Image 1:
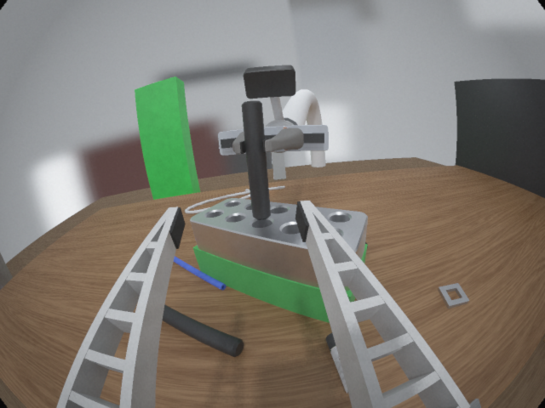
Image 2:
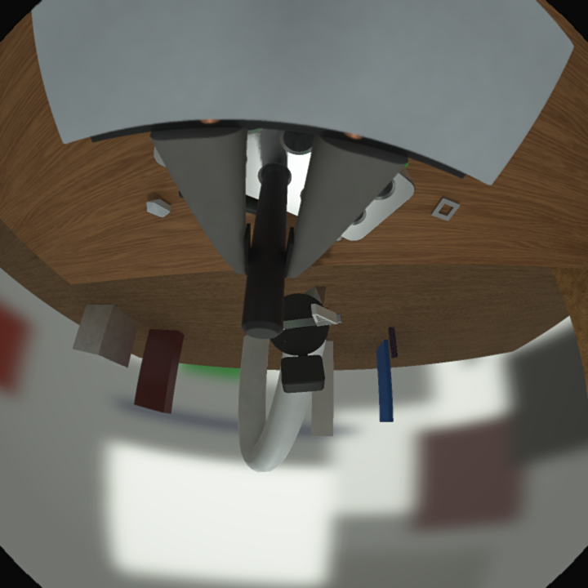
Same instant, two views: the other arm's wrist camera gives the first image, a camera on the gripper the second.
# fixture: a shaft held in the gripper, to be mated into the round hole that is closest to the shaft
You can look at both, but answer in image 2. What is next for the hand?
Tilt the shaft's back end 2° left, pivoting on its tip. Move the shaft 1 mm to the far side. Then guide it straight in.
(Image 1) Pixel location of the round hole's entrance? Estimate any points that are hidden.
(261, 222)
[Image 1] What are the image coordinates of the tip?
(261, 216)
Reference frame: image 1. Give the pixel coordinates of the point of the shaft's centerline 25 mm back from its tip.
(259, 190)
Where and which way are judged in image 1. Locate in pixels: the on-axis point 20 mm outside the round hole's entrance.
(258, 201)
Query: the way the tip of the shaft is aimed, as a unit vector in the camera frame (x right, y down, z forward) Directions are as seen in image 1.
[0.07, 0.93, 0.37]
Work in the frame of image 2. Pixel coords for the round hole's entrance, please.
(274, 176)
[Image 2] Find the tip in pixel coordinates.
(275, 179)
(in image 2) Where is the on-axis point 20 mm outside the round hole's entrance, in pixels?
(271, 194)
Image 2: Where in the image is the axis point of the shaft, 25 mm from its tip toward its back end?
(272, 204)
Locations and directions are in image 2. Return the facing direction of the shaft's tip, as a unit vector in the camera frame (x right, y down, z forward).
[0.01, -0.88, 0.48]
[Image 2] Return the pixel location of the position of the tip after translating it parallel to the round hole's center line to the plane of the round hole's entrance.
(275, 175)
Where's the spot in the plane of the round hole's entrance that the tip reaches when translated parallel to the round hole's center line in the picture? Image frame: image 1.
(262, 221)
